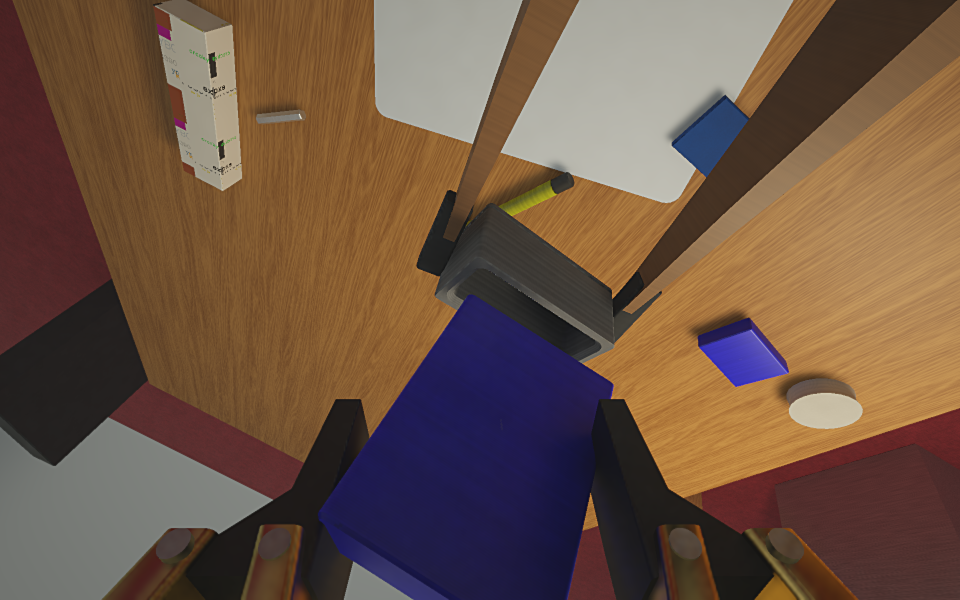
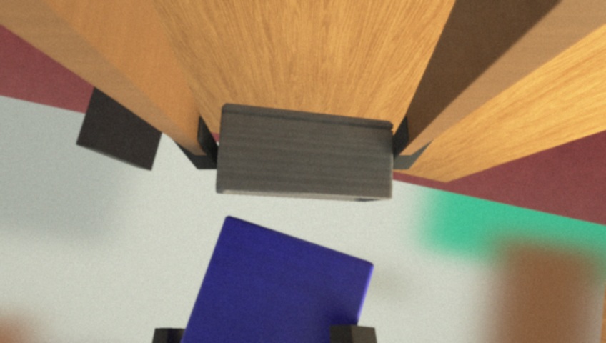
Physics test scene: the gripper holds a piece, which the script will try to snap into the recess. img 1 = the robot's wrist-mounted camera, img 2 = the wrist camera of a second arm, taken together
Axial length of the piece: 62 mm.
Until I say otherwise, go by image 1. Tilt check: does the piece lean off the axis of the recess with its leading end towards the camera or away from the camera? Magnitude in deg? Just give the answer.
9° away

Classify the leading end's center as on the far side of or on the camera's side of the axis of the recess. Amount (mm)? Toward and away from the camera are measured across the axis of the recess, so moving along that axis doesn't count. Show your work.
Image 1: leading end at (530, 351), recess at (525, 322)
Image 2: leading end at (300, 238), recess at (300, 196)
Let g be the gap along the axis, d the offset away from image 1's camera, and s the offset to the right in image 1
s ≈ 2.3 mm
In image 1 it looks 7.7 mm out along the axis: 0.78 g + 0.62 d - 0.01 s = 7.7
In image 2 it looks 12.8 mm out along the axis: 1.0 g + 0.06 d - 0.03 s = 12.8
Solving: g = 13.1 mm, d = -4.0 mm
Final answer: 4.0 mm to the camera's side

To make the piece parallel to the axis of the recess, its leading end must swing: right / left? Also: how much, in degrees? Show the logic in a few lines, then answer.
Leading end at (530, 351)
50 mm back along its center line: (452, 529)
If it were straight, that would be at (508, 559)
The difference has a component of 58.2 px left
At about 5.17 px/mm, that's 58.2 / 5.17 = 11.3 mm
Its tail end leans asin(11.3 / 50) = 13° that way, so its leading end points right
Final answer: 13° left

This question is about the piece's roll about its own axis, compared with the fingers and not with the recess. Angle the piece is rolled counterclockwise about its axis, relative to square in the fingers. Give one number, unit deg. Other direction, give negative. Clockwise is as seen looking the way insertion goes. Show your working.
Across its leading end, its midline runs from (463, 308) to (598, 394)
Square in the fingers, that would run from (457, 330) to (611, 375)
So it's rolled about 24° clockwise
Final answer: -24

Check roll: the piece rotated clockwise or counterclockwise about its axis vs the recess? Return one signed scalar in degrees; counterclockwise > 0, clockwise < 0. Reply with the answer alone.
15

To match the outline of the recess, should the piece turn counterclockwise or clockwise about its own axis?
Clockwise
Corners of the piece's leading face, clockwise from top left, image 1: (471, 293), (613, 383), (585, 404), (454, 322)
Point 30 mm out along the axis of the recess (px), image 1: (514, 413)
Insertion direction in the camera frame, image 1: [0.16, -0.74, 0.65]
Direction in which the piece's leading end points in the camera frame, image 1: [0.38, -0.59, 0.71]
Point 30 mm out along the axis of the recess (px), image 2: (296, 292)
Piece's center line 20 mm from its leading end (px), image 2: (279, 303)
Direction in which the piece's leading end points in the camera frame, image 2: [0.31, -0.94, 0.16]
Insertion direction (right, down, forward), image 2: [0.05, -0.99, 0.13]
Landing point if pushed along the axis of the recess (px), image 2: (302, 195)
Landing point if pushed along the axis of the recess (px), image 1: (534, 314)

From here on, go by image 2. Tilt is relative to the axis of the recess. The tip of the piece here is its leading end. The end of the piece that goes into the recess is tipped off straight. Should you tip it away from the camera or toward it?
toward

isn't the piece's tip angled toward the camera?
no
